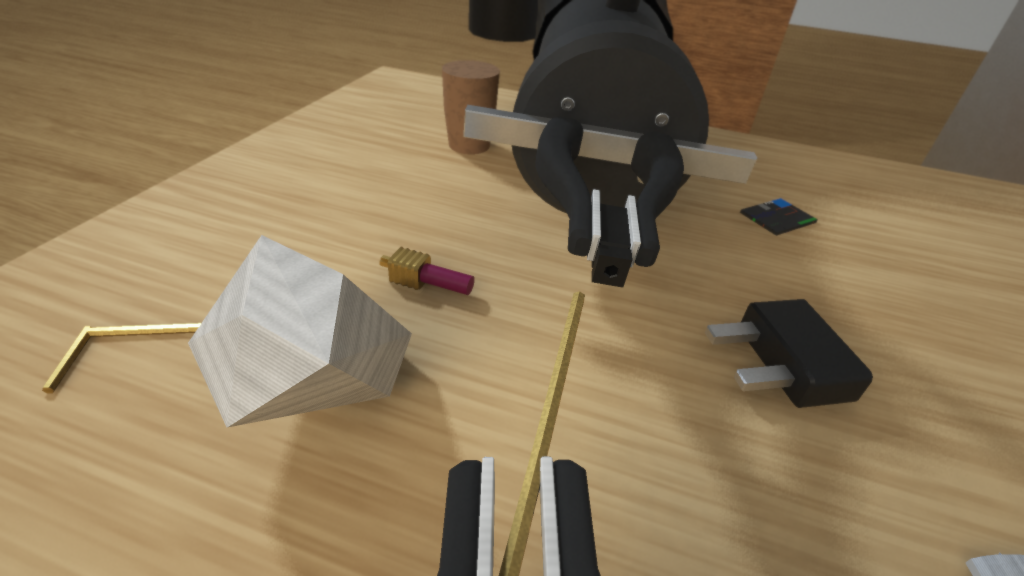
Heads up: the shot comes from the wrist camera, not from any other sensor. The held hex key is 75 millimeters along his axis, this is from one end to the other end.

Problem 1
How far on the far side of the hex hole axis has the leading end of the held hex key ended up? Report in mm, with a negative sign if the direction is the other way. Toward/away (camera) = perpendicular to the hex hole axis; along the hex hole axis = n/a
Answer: -1.4

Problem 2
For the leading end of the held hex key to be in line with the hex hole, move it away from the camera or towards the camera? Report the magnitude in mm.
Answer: away, 1.4 mm

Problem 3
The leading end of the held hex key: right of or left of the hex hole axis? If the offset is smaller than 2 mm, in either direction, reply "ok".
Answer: left

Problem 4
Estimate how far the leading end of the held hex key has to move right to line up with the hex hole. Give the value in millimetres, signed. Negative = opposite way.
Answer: 8.2

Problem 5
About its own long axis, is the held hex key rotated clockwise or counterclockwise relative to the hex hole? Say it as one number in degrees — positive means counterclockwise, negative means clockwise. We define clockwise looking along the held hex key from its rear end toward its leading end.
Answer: 7

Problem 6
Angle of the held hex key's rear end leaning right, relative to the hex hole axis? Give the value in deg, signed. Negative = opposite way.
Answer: -8

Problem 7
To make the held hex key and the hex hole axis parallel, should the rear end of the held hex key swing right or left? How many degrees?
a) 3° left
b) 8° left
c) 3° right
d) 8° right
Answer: d

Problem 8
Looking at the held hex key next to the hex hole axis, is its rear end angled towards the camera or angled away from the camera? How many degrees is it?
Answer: towards, 1°

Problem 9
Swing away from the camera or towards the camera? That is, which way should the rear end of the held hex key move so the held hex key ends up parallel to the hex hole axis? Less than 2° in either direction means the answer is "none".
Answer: none

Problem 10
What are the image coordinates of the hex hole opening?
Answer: (611, 271)

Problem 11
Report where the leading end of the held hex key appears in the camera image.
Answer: (579, 295)

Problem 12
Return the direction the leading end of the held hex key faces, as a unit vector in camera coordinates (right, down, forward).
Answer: [0.25, -0.60, 0.76]

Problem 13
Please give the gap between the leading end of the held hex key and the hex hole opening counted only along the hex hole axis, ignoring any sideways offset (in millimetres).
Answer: 11.7 mm

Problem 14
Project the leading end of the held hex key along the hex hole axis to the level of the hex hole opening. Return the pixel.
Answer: (579, 267)
